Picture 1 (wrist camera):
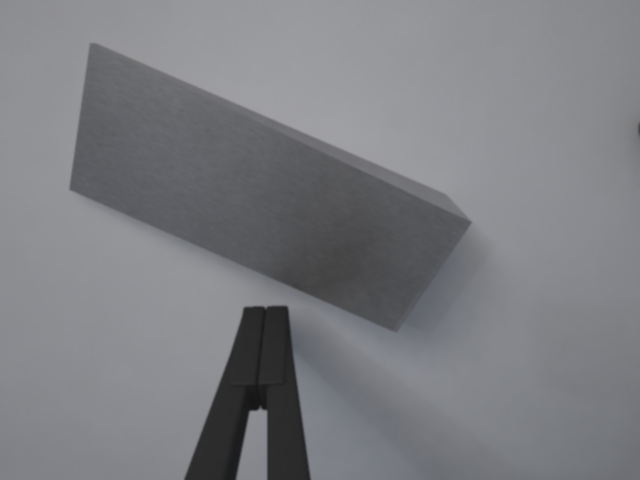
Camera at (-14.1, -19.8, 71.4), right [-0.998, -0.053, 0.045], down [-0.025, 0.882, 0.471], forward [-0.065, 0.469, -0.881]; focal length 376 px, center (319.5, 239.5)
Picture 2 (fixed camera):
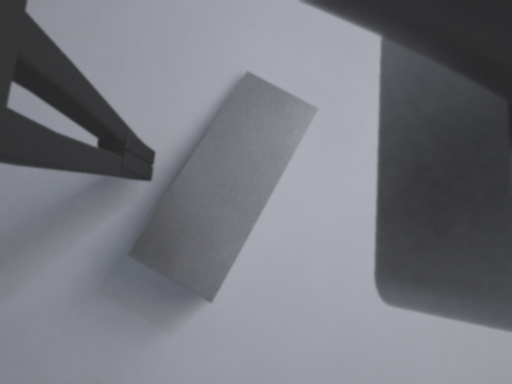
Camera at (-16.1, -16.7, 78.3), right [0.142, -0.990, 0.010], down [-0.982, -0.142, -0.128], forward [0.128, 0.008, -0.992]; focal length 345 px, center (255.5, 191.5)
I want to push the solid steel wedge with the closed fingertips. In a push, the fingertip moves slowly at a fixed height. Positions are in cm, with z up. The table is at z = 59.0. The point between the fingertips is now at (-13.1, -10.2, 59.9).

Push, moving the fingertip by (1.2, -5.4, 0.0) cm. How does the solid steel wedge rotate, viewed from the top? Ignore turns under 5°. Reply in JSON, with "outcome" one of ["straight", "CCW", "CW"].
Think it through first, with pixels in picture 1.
The push goes from (267, 318) to (225, 183).
In picture 1, it goes mostly up.
The center of mass is at (306, 215).
The push's line passes left of the center of mass.
Pushing up, left of the center of mass, turns it clockwise.
Answer: {"outcome": "CW"}
